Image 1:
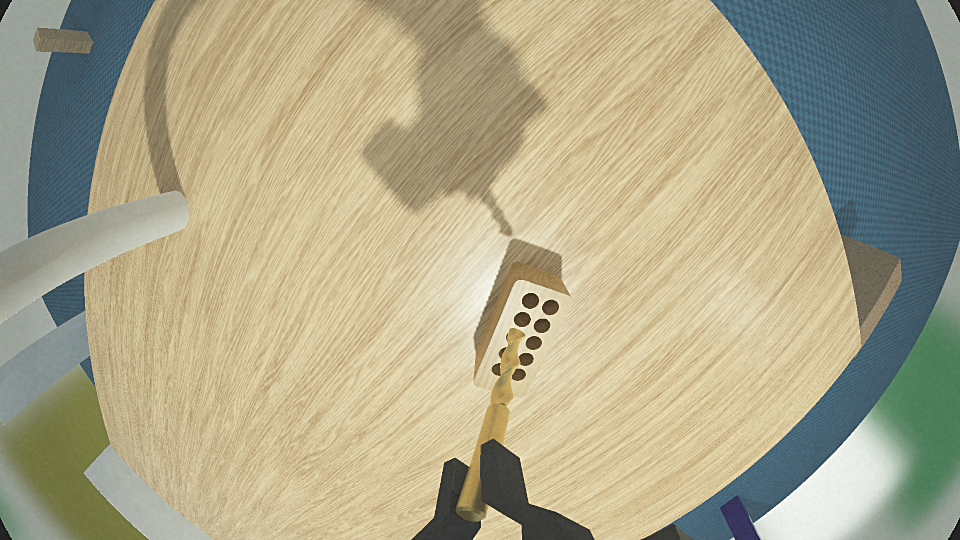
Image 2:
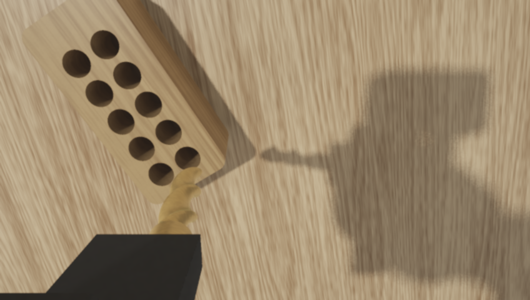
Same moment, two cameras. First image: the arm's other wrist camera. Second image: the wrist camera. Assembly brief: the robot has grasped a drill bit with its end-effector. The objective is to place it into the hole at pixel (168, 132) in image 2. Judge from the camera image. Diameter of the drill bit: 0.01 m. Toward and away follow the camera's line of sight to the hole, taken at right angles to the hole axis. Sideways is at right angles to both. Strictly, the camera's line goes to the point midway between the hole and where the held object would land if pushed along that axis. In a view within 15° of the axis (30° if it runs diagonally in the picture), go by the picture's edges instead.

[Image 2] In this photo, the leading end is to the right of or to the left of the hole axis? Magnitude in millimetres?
15 mm right
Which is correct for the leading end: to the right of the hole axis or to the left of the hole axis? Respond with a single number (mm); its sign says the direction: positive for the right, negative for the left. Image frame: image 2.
15
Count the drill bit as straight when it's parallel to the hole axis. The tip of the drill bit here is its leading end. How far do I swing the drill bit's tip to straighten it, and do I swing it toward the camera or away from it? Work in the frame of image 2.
11°, toward the camera
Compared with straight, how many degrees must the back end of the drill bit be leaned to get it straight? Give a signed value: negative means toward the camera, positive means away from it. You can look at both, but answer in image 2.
+11°
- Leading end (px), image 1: x=517, y=332
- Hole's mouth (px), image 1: x=522, y=319
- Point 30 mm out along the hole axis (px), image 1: x=525, y=341
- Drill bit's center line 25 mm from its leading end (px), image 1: x=511, y=358
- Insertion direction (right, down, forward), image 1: [0.04, -0.32, 0.95]
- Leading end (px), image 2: x=189, y=176
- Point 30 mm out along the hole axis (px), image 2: x=154, y=155
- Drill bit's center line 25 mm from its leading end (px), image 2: x=184, y=194
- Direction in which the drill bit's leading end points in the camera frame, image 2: [-0.11, -0.18, 0.98]
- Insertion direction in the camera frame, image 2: [-0.04, -0.35, 0.94]
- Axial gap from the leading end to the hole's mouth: 43 mm
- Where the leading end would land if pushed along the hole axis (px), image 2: x=201, y=139
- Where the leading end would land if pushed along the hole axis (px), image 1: x=513, y=301
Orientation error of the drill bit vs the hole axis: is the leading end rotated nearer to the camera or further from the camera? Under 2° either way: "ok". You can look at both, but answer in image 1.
ok
